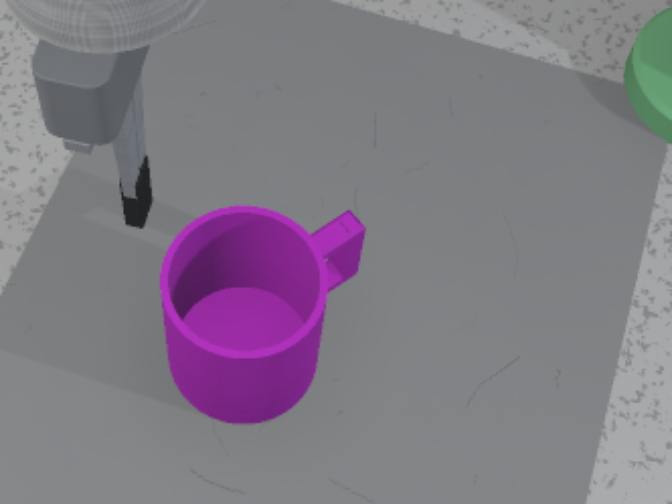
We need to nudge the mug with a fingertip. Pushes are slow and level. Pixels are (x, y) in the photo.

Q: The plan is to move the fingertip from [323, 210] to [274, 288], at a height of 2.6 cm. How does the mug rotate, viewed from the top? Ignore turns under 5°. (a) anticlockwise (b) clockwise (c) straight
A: c
